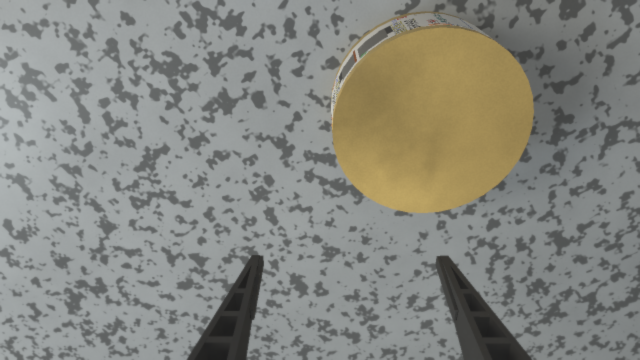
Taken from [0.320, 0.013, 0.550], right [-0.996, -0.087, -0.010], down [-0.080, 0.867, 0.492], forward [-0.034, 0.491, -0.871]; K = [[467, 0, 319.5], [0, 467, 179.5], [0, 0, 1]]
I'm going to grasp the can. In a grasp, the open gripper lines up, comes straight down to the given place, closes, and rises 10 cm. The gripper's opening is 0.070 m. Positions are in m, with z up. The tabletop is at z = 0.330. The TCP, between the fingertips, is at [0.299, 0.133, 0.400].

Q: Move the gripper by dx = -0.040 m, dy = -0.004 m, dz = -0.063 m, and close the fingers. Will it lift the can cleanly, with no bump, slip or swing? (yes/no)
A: no

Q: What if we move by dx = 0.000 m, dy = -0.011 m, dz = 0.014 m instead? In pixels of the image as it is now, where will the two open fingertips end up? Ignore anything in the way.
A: [260, 261] and [449, 261]

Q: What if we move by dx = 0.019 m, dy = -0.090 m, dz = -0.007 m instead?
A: [214, 23] and [430, 23]

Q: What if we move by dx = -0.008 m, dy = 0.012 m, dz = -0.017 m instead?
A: [284, 257] and [439, 257]

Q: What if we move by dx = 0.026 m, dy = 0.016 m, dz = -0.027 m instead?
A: [213, 246] and [361, 247]

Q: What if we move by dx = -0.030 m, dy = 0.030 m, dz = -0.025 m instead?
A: [329, 279] and [472, 279]

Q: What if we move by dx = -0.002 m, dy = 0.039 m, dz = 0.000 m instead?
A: [265, 327] and [421, 328]

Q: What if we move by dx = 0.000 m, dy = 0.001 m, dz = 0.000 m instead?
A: [263, 261] and [435, 261]

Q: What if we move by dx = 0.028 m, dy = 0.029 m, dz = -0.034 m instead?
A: [213, 256] and [353, 256]
